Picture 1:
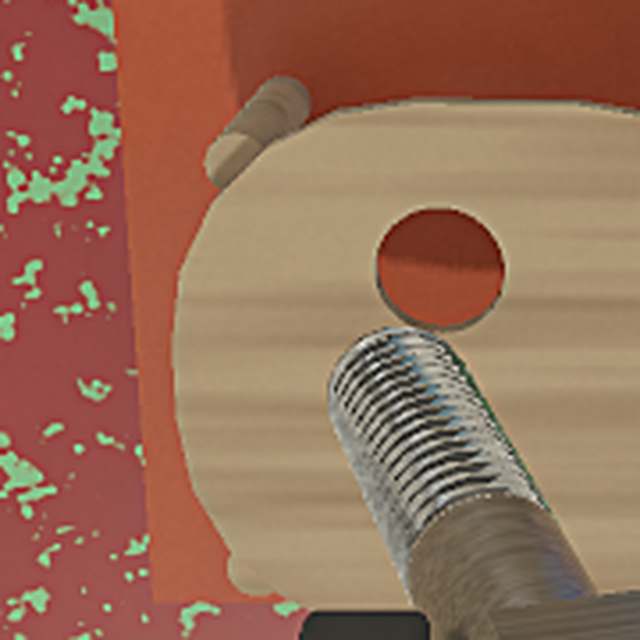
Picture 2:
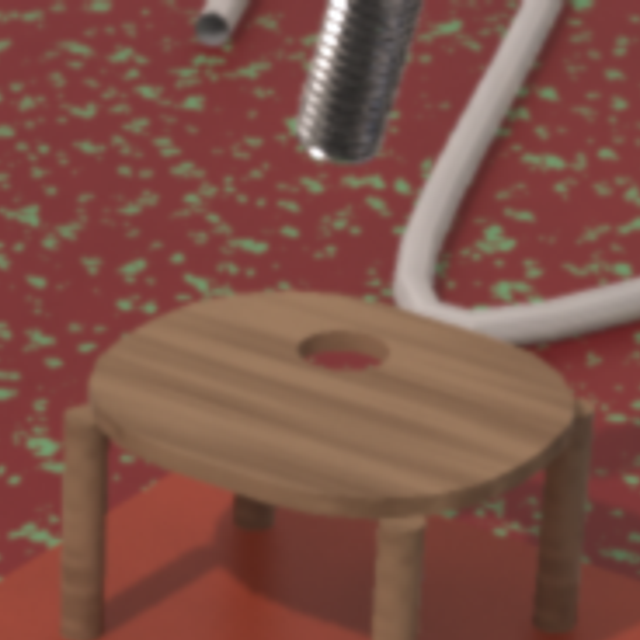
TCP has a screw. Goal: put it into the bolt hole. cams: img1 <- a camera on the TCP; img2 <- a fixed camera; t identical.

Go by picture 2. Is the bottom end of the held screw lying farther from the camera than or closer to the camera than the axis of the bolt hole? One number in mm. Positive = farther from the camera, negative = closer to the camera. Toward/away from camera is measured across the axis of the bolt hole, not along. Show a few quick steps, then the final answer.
Picture 2: leading end at x=337, y=138, bolt hole at x=343, y=350
Picture 1: leading end at x=396, y=389, bolt hole at x=439, y=271
Let g be the gap along the axis, d the offset away from picture 2's camera, and s the offset to the right in picture 2
s ≈ -2.0 mm
In picture 2 it looks 22.9 mm out along the axis: 0.91 g + 0.42 d = 22.9
In picture 1 it looks 8.6 mm out along the axis: 0.26 g - 0.65 d - 0.71 s = 8.6
Solving: g = 25.5 mm, d = -0.8 mm
Final answer: -0.8

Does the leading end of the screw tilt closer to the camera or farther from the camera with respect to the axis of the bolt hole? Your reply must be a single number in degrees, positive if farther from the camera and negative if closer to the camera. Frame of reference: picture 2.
16
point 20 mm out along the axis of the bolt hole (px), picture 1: x=420, y=342
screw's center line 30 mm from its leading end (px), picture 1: x=509, y=608
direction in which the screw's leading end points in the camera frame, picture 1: [-0.33, -0.43, 0.84]
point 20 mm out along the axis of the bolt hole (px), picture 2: x=352, y=184
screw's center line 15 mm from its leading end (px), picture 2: x=368, y=29
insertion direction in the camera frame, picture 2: [-0.01, 0.82, 0.58]
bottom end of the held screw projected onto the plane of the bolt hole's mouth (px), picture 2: x=326, y=352
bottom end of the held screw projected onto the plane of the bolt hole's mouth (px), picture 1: x=423, y=290

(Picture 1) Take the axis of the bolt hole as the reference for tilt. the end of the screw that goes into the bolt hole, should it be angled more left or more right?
right
